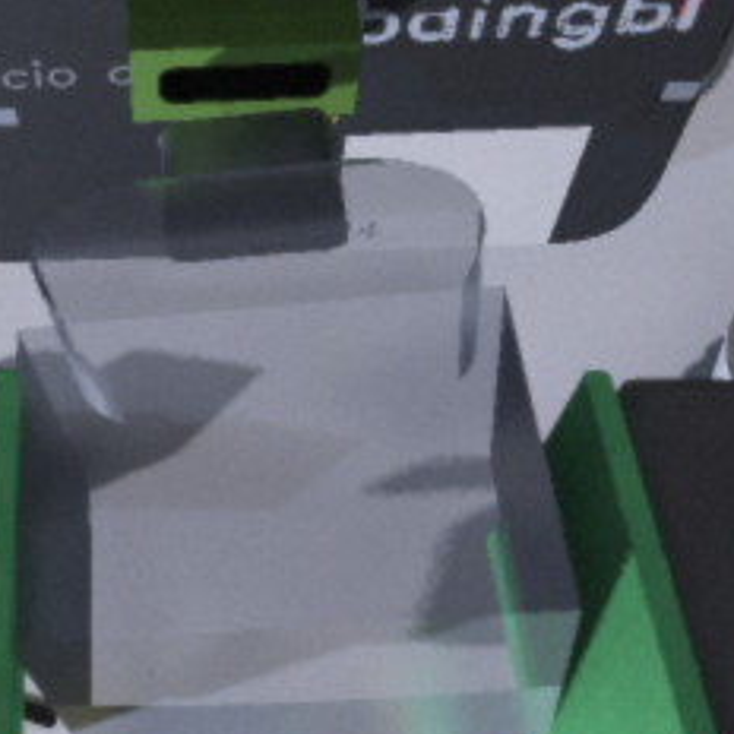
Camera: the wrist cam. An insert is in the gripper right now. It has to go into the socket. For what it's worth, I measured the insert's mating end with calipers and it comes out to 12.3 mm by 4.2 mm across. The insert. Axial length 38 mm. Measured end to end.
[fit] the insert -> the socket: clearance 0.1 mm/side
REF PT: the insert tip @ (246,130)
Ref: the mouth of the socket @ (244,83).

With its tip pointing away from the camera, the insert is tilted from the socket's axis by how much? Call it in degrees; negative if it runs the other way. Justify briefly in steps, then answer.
If it were straight, the insert would be seen about 55° from end-on
It's seen about 54° from end-on
Its rear end leans 55 - 54 = 1° toward the camera, so its tip points away from the camera
=> 1
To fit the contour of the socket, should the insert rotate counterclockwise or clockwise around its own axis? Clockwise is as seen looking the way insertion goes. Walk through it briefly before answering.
Across its tip, its midline runs from (165,139) to (327,122)
Matched to the socket, that would run from (165,133) to (327,128)
So it's rolled about 7° counterclockwise
=> Clockwise
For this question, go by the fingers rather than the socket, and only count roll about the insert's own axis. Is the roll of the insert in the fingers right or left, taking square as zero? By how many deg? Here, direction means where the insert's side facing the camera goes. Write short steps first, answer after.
Across its tip, its midline runs from (165,139) to (327,122)
Square in the fingers, that would run from (165,130) to (326,131)
So it's rolled about 11° left
=> Left, 11 degrees
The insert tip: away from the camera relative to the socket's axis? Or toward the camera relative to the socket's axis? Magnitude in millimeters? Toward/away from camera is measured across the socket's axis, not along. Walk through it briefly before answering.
Tip at (246,130), socket at (244,83)
Gap along the axis ≈ 2.8 mm
Pushed straight in, it lands at (242,99)
Its miss has a component of 16.0 px away from the camera
Scale that way ≈ 8.25 px/mm
Offset = 16.0 / 8.25 = 1.9 mm
=> Away, 1.9 mm
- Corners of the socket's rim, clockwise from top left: (157,67), (333,60), (328,98), (158,105)
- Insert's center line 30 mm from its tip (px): (287,553)
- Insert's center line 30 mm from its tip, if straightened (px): (289,557)
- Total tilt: 1 degree
